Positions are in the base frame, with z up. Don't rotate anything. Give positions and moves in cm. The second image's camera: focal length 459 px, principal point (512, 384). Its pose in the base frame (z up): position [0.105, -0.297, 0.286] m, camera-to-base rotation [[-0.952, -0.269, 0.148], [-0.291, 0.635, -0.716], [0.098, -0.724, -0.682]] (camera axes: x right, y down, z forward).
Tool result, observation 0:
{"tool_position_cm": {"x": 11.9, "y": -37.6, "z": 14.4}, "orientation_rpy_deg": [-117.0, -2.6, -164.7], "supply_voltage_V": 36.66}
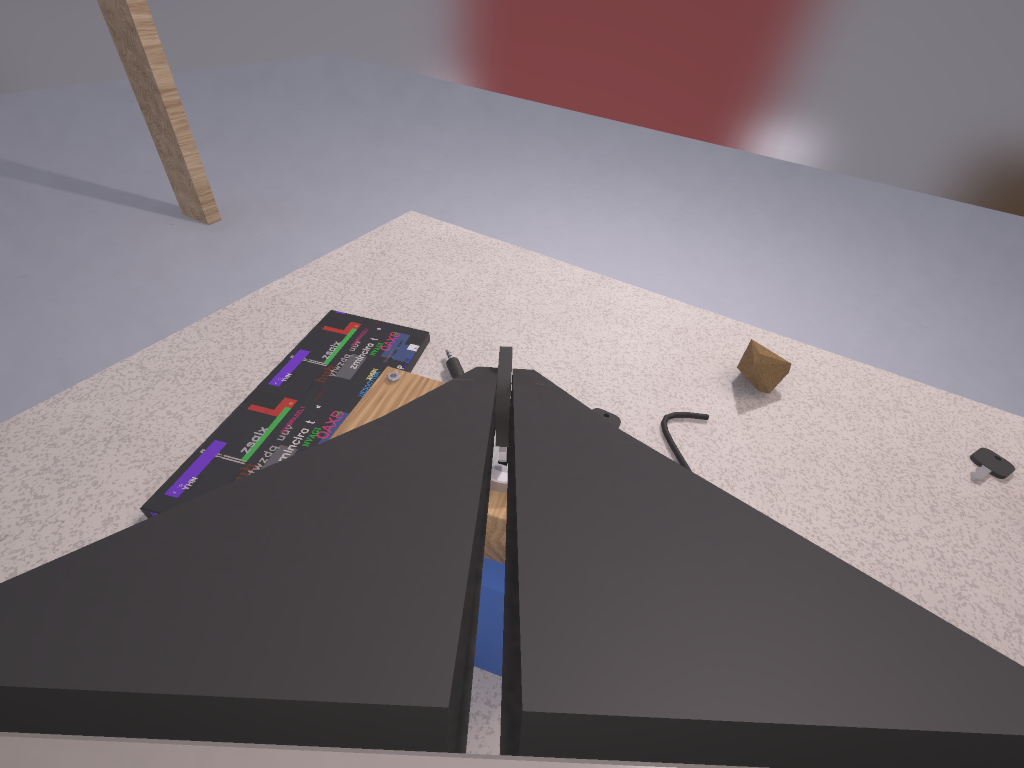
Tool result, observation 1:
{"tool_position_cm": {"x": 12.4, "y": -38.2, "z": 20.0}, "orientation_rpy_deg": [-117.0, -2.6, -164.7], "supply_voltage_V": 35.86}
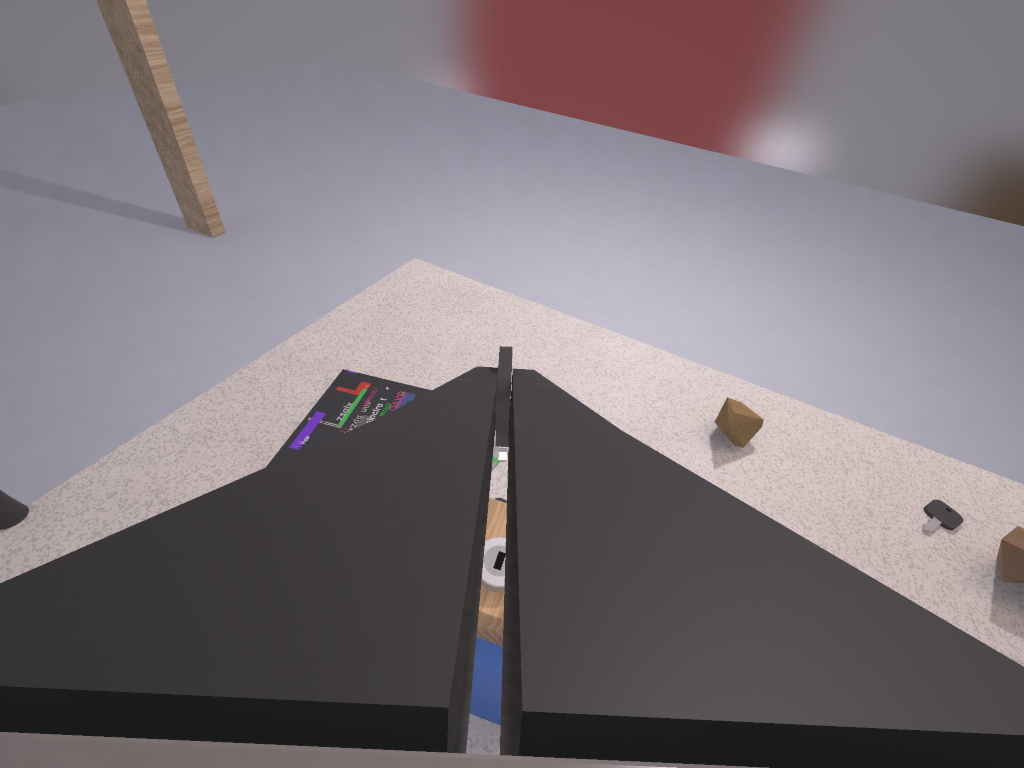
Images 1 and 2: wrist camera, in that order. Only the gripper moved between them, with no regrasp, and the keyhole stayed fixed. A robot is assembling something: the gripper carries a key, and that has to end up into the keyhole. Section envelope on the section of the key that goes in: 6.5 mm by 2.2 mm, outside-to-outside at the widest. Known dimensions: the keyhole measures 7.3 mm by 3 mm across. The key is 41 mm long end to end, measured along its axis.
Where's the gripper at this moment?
{"x": 12.4, "y": -38.2, "z": 20.0}
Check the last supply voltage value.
35.86 V
